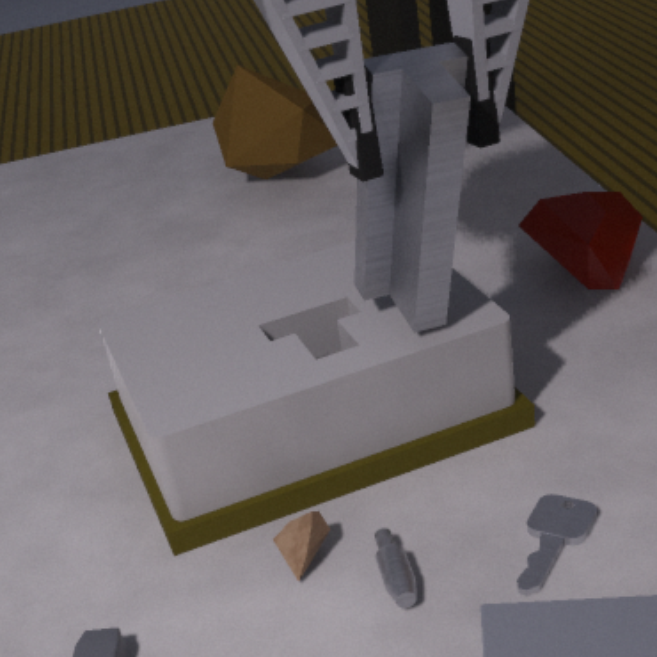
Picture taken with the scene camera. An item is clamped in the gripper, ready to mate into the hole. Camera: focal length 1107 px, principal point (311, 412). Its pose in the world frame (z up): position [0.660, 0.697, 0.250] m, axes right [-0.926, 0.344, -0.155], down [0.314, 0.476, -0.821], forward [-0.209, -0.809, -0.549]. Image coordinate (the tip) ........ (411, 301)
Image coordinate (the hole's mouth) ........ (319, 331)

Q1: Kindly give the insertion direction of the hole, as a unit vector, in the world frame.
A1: [0.00, 0.00, -1.00]
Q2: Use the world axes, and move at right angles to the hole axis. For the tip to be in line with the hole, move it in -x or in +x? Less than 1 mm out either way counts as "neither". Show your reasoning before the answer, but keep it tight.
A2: Move right ≈ -32.8 mm, along [-0.95, 0.32, 0.00]
Move away from the camera ≈ 1.1 mm, along [-0.32, -0.95, 0.00]
x: -32.8 × -0.95 + 1.1 × -0.32 = 30.8 mm
Answer: +x
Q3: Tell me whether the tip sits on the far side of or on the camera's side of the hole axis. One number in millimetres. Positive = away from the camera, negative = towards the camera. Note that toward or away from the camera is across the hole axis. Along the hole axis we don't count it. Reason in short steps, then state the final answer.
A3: Tip at (411, 301), hole at (319, 331)
Gap along the axis ≈ 6.8 mm
Pushed straight in, it lands at (413, 318)
Its miss has a component of 1.5 px towards the camera
Scale that way ≈ 1.41 px/mm
Offset = 1.5 / 1.41 = 1.1 mm
Answer: -1.1
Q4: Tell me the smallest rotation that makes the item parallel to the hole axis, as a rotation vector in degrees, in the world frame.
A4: [14, 4, 0]
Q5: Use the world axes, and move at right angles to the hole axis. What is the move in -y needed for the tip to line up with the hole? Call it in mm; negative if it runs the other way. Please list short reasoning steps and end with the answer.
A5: Move right ≈ -32.8 mm, along [-0.95, 0.32, 0.00]
Move away from the camera ≈ 1.1 mm, along [-0.32, -0.95, 0.00]
y: -32.8 × 0.32 + 1.1 × -0.95 = -11.5 mm
Answer: 11.5
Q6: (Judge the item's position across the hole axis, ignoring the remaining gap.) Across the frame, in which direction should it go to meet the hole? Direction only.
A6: left
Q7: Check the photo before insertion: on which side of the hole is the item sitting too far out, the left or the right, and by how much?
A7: The right, 32.8 mm
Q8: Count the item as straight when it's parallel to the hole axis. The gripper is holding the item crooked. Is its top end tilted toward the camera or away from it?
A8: toward
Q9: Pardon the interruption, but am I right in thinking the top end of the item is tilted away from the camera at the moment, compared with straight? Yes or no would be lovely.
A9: No
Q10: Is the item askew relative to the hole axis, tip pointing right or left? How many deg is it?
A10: Left, 8°
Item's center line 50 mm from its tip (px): (421, 176)
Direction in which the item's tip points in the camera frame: [0.01, 0.70, 0.71]
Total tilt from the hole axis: 15°
